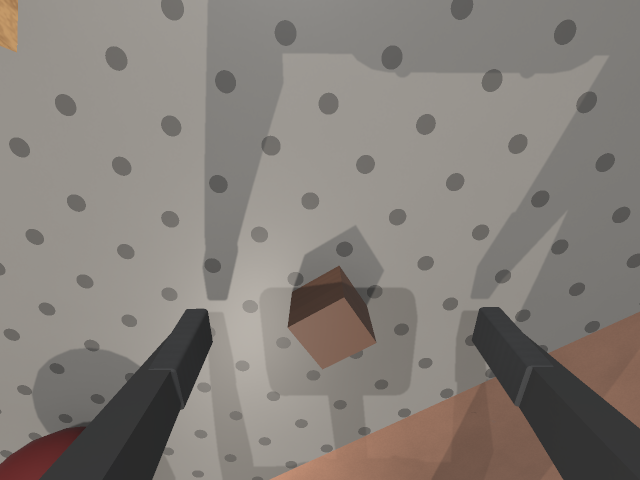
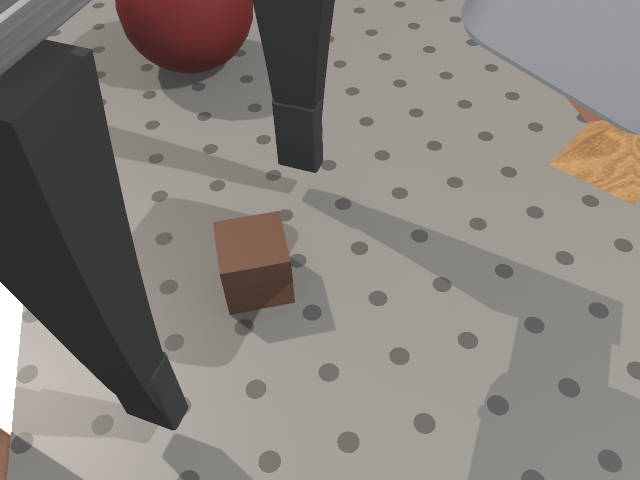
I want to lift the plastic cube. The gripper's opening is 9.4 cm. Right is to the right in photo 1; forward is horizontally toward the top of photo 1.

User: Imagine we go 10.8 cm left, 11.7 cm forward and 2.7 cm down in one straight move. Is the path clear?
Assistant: No.
